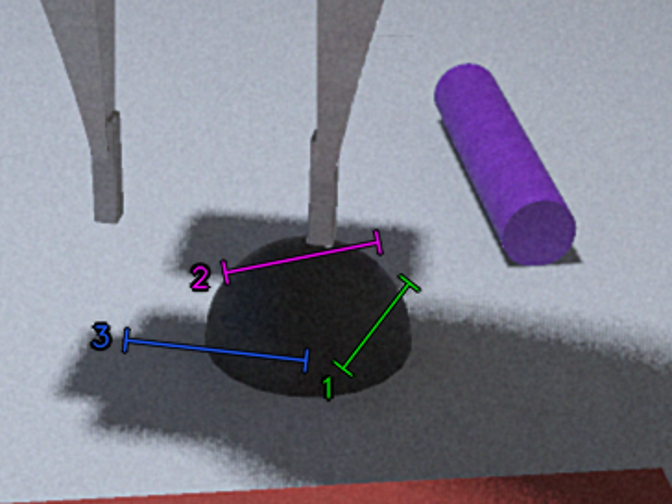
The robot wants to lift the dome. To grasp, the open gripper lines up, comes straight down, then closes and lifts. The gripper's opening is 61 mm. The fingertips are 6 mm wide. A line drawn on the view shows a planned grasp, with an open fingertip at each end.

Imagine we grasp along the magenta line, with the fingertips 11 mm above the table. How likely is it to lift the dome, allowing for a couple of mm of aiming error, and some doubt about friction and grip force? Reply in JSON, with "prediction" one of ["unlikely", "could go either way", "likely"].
{"prediction": "unlikely"}
